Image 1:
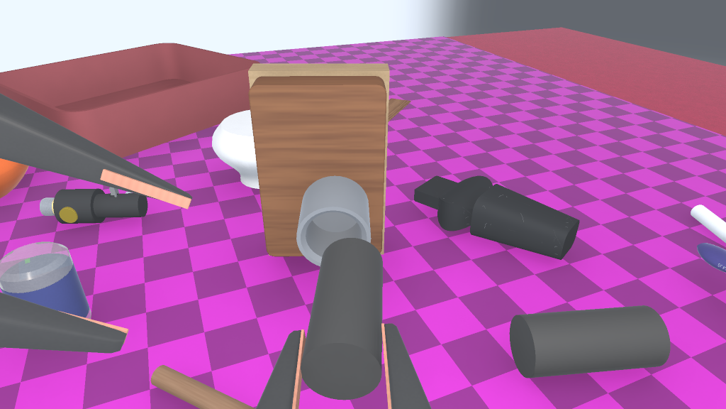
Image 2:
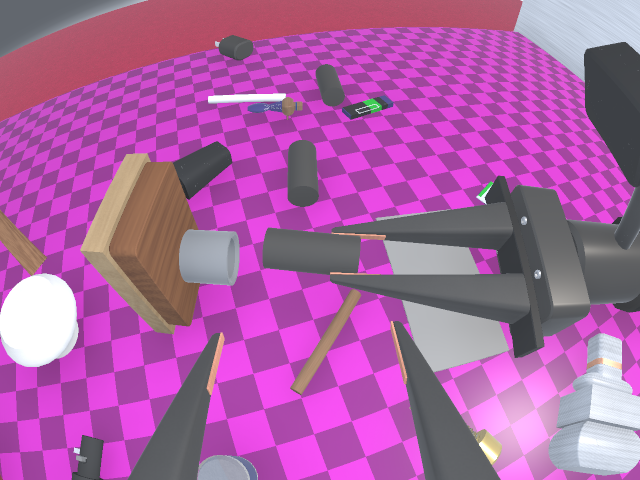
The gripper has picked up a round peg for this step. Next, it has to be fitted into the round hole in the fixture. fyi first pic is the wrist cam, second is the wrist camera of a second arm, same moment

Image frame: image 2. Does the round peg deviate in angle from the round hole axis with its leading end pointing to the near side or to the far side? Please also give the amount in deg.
2° to the far side

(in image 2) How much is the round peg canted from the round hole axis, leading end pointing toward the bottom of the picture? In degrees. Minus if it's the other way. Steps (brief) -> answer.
Leading end at [267, 247]
30 mm back along its center line: [321, 253]
If it were straight, that would be at [322, 250]
The difference has a component of 3.0 px toward the bottom of the picture
At about 1.86 px/mm, that's 3.0 / 1.86 = 1.6 mm
Its rear end leans asin(1.6 / 30) = 3° that way, so its leading end points toward the top of the picture
So: -3

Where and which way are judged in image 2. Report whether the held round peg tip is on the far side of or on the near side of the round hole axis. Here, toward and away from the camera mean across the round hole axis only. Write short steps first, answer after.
Image 2: leading end at [267, 247], round hole at [233, 258]
Image 1: leading end at [352, 263], round hole at [333, 239]
Let g be the gap along the axis, d the offset away from image 2's camera, and s the offset downward in image 2
s ≈ -6.8 mm
In image 2 it looks 17.9 mm out along the axis: 0.97 g + 0.24 d = 17.9
In image 1 it looks 7.1 mm across the axis (right is positive): 0.59 d - 0.81 s = 7.1
Solving: g = 17.8 mm, d = 2.7 mm
So: far side
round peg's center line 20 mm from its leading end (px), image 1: [348, 300]
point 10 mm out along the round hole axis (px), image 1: [333, 253]
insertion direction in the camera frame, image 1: [-0.02, -0.50, 0.87]
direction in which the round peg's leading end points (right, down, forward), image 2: [-0.99, -0.10, 0.05]
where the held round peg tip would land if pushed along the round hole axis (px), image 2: [235, 246]
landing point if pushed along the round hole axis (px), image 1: [351, 236]

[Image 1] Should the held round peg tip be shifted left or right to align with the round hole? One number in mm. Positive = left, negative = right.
+7.1

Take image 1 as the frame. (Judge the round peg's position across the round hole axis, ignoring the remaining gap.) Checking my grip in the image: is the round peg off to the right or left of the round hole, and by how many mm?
Right, 7.1 mm
